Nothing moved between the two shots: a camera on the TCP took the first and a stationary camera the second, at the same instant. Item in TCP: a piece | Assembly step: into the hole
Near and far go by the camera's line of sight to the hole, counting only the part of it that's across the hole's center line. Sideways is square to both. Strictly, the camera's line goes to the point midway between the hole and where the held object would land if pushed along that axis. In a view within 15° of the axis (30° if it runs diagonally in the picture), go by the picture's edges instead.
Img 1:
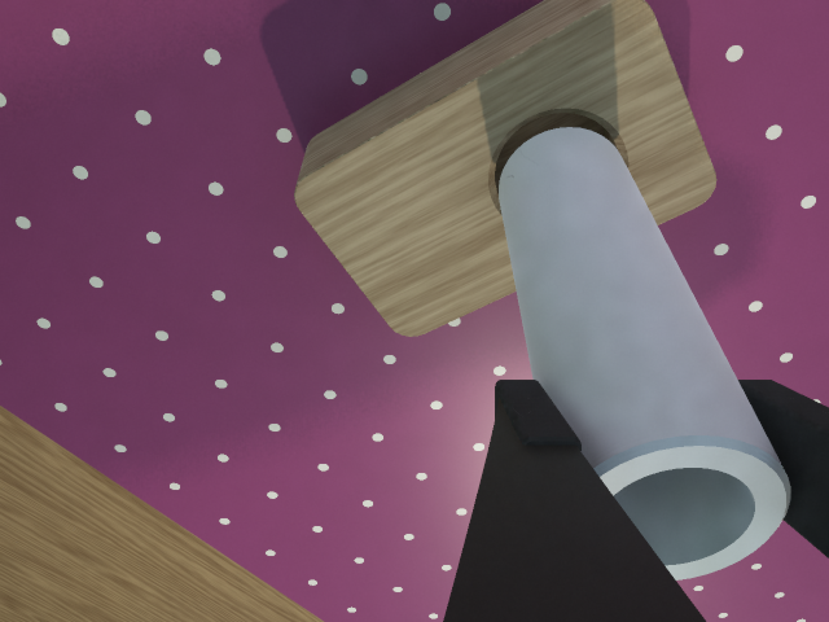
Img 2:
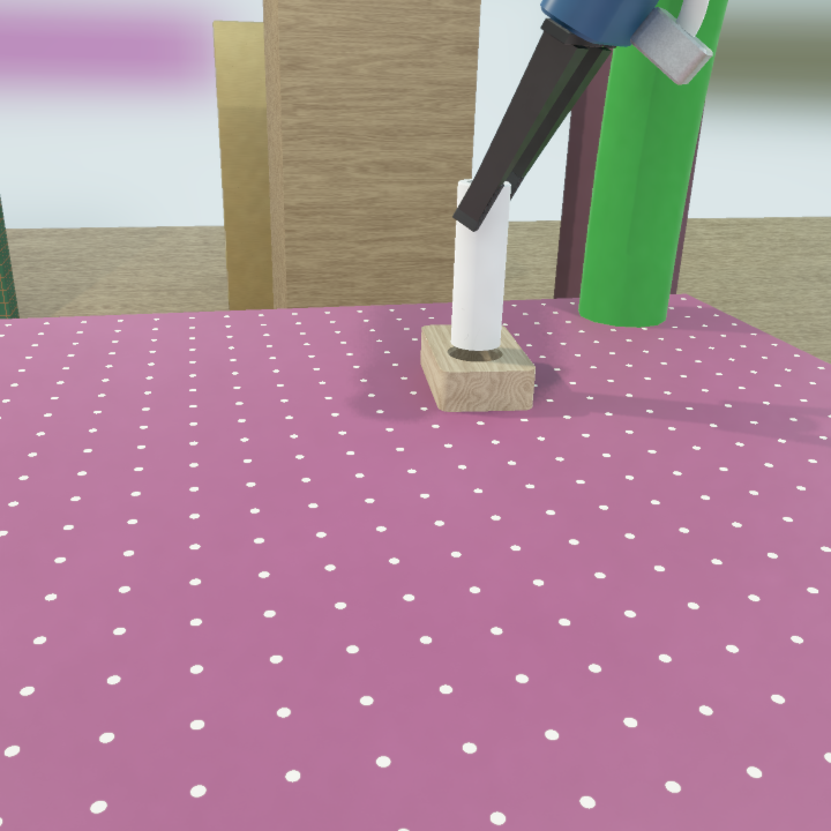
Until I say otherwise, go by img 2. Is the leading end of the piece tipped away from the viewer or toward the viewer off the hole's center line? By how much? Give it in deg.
0°
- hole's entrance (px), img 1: (557, 175)
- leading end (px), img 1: (562, 187)
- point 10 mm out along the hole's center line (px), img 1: (563, 192)
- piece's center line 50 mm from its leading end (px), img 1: (599, 298)
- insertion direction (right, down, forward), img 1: [0.00, -0.59, 0.80]
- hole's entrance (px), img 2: (474, 352)
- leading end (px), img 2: (475, 342)
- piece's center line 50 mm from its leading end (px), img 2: (479, 270)
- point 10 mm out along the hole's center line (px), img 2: (475, 338)
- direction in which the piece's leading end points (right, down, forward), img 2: [-0.03, 0.92, 0.39]
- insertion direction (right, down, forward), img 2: [-0.03, 0.92, 0.39]
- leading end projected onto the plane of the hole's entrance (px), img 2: (474, 352)
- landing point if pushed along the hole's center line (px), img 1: (557, 175)
